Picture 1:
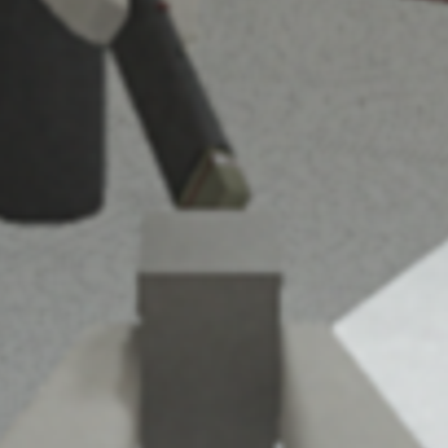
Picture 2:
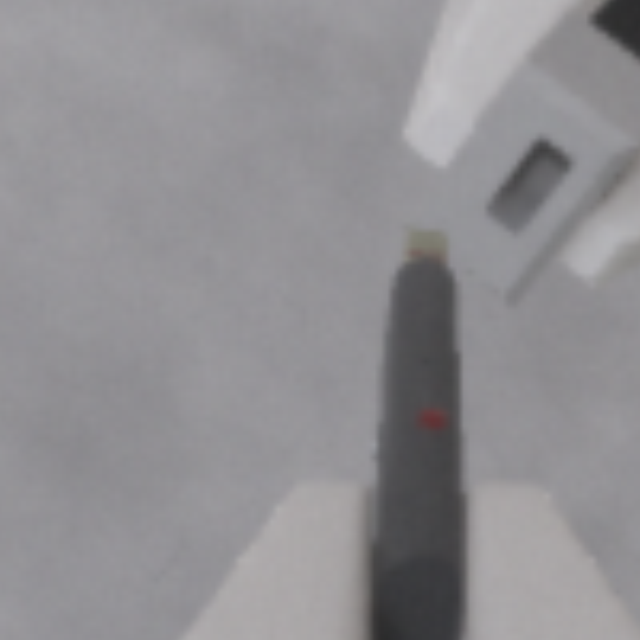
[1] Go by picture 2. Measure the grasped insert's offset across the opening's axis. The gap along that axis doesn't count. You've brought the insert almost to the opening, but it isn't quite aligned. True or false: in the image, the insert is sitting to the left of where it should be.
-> True

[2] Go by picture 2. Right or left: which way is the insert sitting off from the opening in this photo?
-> left

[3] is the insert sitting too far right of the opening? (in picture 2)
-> no

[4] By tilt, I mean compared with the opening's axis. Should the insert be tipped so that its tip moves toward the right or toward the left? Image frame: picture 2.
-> Its tip should move toward the right.

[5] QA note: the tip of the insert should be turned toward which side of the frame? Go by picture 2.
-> Right

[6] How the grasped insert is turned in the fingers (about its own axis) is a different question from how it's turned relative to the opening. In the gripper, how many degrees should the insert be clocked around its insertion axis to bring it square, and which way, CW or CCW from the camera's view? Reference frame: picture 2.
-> 8° CCW

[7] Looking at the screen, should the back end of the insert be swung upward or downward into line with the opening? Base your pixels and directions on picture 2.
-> downward

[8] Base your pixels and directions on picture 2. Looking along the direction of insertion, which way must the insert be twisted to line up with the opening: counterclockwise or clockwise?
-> clockwise
